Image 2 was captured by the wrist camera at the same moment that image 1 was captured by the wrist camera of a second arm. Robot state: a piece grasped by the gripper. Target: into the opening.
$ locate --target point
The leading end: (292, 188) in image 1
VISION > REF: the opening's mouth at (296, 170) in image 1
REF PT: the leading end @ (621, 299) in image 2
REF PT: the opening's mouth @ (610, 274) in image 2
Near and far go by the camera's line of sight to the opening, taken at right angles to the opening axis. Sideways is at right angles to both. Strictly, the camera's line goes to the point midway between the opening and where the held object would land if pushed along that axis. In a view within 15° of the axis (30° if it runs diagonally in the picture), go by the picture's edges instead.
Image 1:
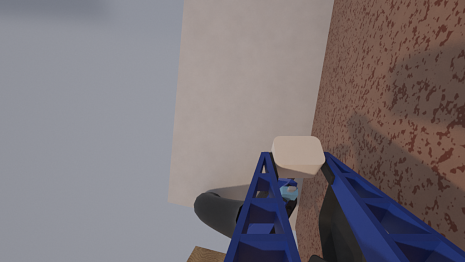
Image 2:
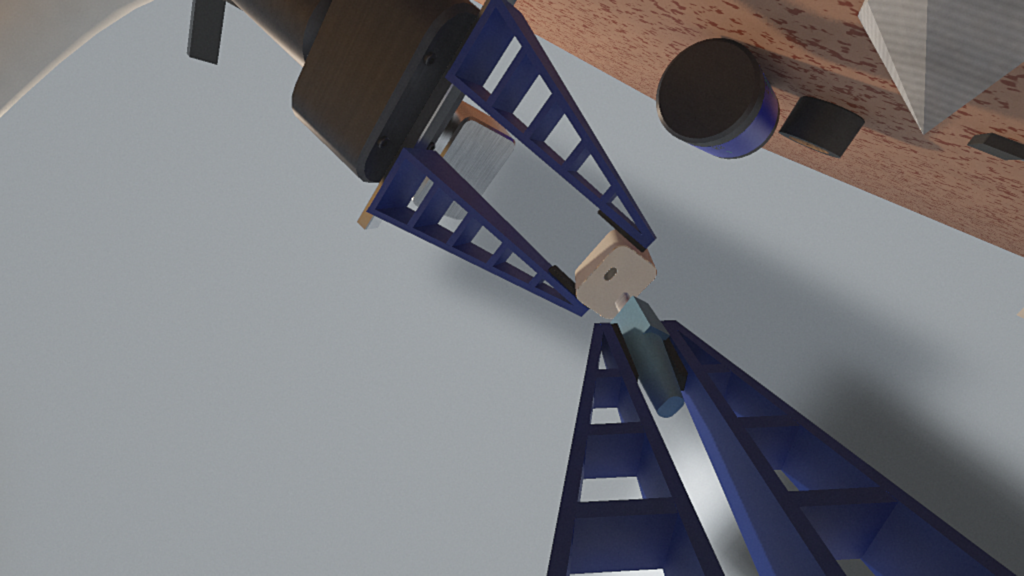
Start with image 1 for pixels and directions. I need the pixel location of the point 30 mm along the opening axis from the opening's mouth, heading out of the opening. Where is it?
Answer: (285, 190)
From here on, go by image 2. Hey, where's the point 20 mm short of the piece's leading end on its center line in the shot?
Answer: (641, 341)
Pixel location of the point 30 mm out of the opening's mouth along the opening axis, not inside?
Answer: (620, 319)
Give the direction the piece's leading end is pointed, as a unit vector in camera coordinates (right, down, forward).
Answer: [-0.04, -0.52, 0.85]
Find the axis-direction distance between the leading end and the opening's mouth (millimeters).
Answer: 23.7
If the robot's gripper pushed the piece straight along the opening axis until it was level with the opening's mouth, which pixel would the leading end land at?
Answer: (613, 265)
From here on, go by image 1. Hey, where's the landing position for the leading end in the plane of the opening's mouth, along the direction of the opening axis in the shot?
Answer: (301, 171)
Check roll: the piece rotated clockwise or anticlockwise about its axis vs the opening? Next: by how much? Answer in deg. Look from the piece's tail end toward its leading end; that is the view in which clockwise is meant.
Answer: 5° anticlockwise
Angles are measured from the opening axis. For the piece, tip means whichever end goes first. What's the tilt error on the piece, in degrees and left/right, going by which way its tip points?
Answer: 4° right
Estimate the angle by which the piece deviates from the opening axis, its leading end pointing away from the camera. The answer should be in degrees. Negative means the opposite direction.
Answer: -8
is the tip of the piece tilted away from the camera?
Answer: no
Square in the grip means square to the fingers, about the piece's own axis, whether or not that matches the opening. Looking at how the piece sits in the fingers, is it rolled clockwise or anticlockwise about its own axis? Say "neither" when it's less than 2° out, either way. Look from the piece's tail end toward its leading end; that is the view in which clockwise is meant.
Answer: clockwise
